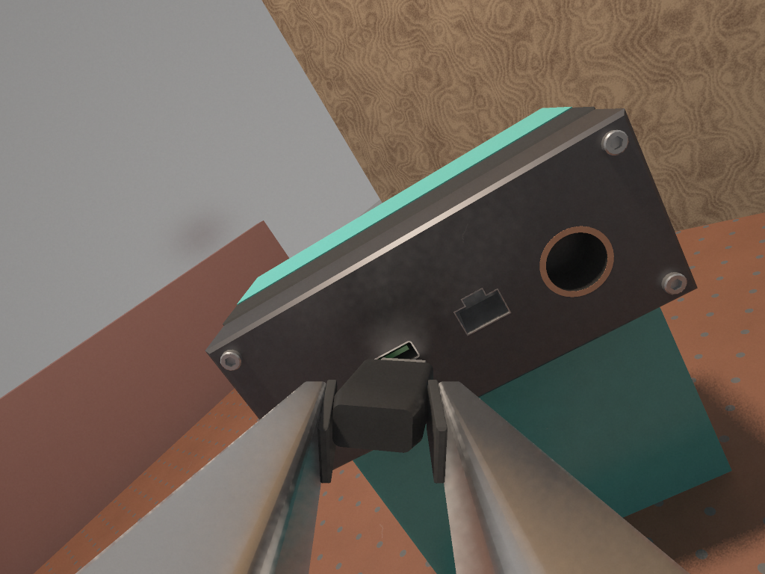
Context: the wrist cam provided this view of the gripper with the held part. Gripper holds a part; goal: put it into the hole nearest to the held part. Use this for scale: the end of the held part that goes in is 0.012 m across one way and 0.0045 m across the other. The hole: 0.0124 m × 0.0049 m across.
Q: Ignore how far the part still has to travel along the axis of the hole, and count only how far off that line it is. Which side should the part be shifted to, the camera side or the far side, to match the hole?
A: The camera side, 1.6 mm.
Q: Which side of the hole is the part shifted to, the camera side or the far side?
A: The far side, 1.6 mm.
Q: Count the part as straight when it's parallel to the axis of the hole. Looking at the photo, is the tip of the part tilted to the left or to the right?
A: To the right.
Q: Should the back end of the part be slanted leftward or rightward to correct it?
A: It should be slanted rightward.
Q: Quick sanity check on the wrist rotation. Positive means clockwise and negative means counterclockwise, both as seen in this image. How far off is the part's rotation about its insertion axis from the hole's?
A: 31°
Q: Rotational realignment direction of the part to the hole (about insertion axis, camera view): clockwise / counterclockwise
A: counterclockwise
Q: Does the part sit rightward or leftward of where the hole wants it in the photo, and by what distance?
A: Rightward, 2.4 mm
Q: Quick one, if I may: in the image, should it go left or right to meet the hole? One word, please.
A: left
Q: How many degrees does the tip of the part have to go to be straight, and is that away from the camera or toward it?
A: 15°, toward the camera
